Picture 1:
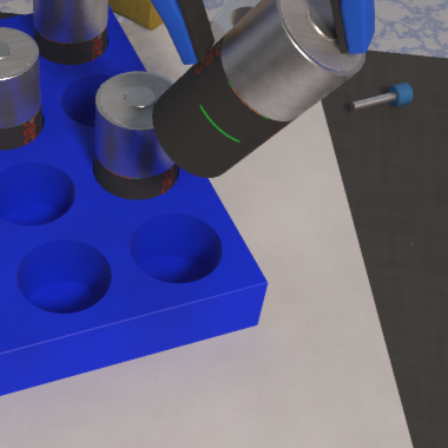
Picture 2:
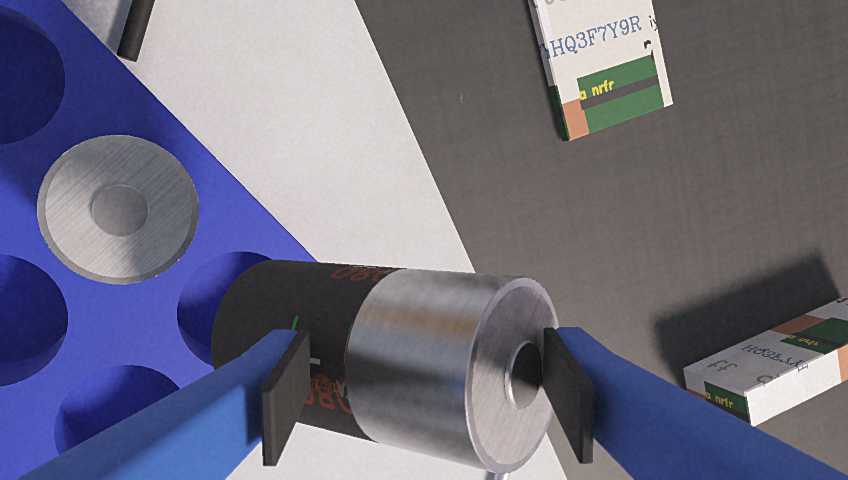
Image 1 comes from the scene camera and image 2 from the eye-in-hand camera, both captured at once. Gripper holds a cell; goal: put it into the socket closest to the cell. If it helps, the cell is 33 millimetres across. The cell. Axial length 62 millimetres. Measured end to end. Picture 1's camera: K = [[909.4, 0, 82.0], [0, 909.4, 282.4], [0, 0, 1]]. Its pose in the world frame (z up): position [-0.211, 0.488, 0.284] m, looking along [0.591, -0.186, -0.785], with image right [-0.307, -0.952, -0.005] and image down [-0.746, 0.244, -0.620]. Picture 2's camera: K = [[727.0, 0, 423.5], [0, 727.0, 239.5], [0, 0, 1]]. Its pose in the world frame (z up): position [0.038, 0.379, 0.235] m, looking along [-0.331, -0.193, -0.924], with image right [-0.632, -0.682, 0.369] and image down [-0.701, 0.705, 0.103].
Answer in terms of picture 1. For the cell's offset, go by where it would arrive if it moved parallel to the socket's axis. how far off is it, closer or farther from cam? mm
farther, 4.9 mm

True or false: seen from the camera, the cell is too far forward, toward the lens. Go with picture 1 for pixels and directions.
False

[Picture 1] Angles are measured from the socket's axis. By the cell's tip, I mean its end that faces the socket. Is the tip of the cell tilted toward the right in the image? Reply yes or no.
no

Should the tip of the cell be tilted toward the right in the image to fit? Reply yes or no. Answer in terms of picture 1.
yes

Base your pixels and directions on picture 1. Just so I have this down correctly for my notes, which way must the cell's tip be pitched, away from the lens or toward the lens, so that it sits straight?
Toward

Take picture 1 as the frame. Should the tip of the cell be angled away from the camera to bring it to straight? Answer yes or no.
no

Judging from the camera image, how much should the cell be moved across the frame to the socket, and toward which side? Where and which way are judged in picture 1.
1.4 mm toward the left

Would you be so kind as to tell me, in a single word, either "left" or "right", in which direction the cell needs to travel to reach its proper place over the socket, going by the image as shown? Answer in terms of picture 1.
left
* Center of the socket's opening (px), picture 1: (175, 247)
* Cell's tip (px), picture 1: (193, 134)
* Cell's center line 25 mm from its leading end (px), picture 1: (240, 93)
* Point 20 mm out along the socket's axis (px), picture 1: (180, 210)
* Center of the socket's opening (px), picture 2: (240, 311)
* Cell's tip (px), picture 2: (272, 334)
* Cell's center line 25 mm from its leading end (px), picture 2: (358, 348)
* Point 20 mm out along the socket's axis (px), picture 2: (251, 326)
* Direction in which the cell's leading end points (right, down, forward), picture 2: [-0.81, -0.03, 0.59]
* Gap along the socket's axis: 52.0 mm
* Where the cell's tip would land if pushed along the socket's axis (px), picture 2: (240, 293)
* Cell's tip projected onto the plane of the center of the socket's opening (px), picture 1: (180, 237)
